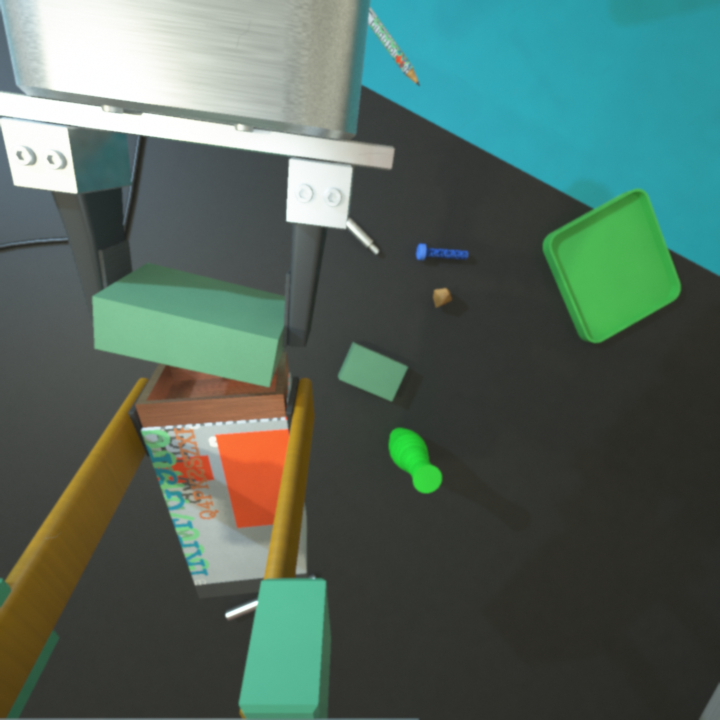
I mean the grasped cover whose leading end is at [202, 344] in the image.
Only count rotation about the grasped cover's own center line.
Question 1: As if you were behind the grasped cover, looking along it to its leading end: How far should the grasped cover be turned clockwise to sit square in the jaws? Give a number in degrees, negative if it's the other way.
0
